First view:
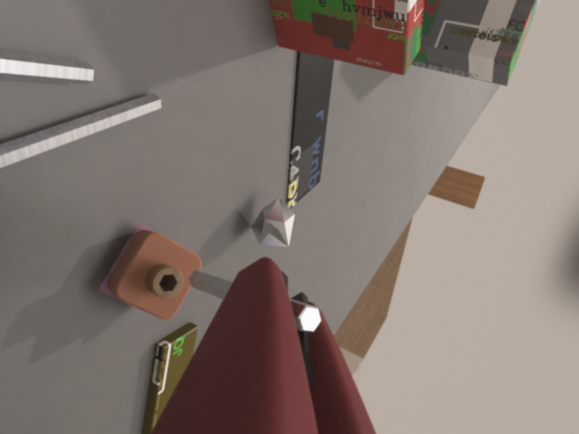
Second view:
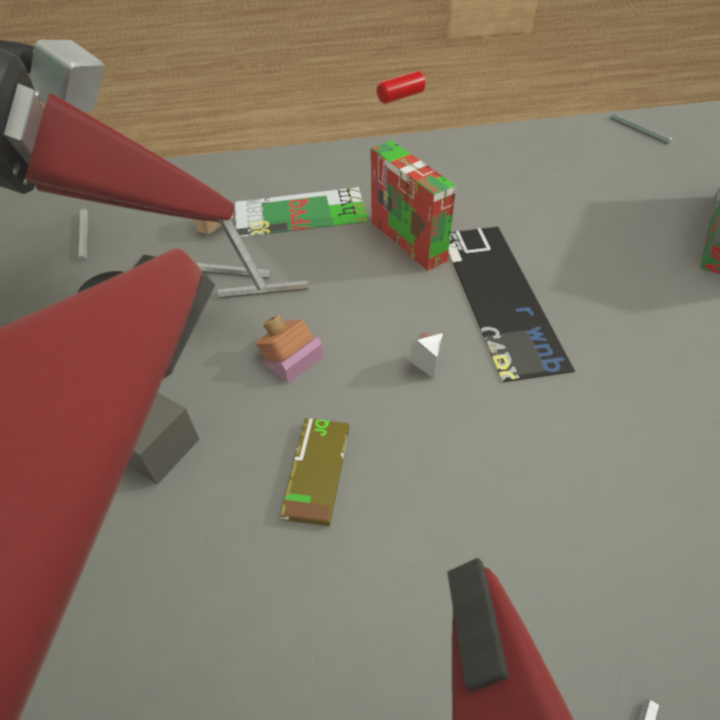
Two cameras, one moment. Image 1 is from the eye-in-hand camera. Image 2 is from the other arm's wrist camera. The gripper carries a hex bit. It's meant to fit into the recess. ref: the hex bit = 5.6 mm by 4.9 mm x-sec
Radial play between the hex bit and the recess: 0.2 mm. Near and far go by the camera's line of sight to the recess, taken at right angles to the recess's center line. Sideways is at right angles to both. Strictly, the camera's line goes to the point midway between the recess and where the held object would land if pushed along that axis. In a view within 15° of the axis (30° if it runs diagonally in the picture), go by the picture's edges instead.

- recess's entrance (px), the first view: [168, 283]
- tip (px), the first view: [197, 278]
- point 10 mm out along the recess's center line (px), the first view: [179, 288]
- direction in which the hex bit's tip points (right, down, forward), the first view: [-0.55, -0.03, 0.83]
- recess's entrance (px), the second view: [270, 319]
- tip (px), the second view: [262, 288]
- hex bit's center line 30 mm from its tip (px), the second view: [234, 237]
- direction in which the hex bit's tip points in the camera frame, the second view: [0.44, 0.84, 0.32]
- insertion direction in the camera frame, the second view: [0.44, 0.83, 0.33]
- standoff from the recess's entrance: 16.5 mm
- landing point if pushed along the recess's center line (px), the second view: [277, 315]
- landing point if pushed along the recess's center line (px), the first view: [177, 270]

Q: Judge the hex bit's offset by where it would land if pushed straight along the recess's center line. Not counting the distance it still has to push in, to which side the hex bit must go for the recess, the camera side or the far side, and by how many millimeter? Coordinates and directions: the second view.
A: To the camera side, 1.3 mm.

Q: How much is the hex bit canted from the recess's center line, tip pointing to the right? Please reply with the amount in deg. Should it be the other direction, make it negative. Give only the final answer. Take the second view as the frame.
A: -1

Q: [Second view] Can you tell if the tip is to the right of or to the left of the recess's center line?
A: right

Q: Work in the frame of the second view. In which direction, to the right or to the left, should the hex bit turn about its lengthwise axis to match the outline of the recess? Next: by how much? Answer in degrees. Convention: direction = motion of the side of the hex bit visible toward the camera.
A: right, 12°
